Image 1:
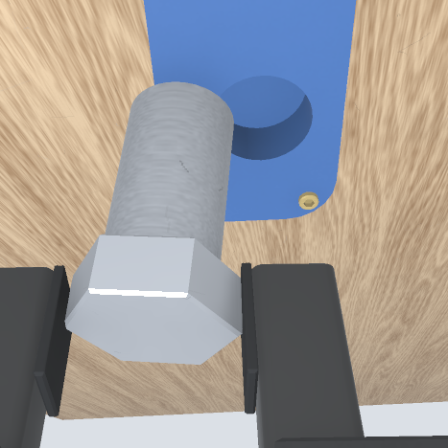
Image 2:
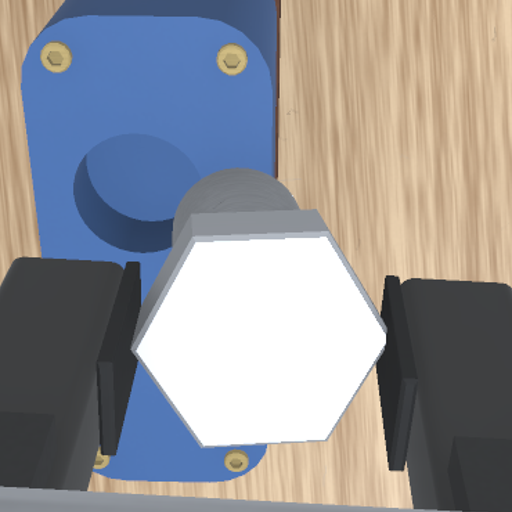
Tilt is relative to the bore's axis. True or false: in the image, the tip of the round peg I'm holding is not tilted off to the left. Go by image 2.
False
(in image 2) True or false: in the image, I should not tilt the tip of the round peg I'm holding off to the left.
True
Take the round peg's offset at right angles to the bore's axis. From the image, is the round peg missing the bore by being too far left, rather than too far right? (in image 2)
No
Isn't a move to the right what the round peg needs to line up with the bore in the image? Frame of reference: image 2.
No
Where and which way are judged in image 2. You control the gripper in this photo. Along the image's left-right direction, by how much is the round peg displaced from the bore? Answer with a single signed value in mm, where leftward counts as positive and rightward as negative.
-15.1 mm
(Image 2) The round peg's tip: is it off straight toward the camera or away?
Away, by 12°.
